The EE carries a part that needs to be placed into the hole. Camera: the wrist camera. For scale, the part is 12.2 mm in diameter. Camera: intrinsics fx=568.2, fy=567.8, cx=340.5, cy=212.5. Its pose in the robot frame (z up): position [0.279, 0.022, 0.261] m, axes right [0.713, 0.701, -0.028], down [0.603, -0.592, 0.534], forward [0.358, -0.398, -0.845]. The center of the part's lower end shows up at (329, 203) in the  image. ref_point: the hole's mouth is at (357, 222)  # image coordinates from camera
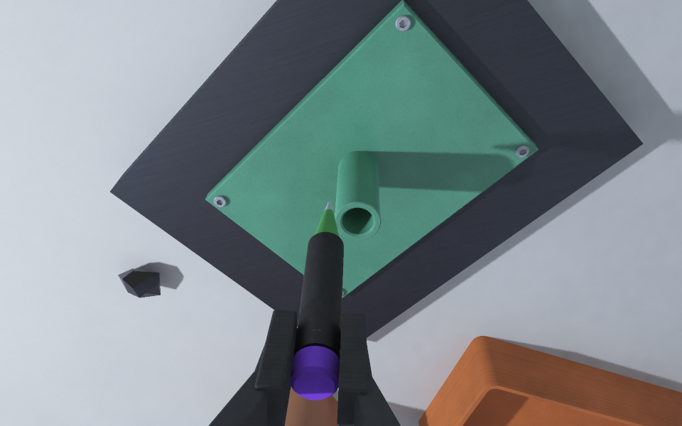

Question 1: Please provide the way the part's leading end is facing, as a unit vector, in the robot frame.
[0.00, 0.00, -1.00]

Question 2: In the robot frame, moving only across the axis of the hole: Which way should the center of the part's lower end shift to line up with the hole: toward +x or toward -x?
+x

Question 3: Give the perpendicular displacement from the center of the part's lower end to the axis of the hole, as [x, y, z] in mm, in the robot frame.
[16.5, -1.3, 0.0]

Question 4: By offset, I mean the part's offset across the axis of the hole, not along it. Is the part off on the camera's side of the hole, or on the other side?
the camera's side

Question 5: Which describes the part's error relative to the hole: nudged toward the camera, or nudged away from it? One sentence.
It's nudged toward the camera.
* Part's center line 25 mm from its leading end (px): (326, 241)
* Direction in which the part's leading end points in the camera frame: [0.03, -0.53, 0.84]
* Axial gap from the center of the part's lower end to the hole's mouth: 6 mm
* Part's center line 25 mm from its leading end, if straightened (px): (326, 241)
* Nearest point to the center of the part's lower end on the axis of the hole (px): (357, 231)
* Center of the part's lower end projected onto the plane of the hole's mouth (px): (330, 194)
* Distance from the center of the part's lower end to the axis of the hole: 17 mm
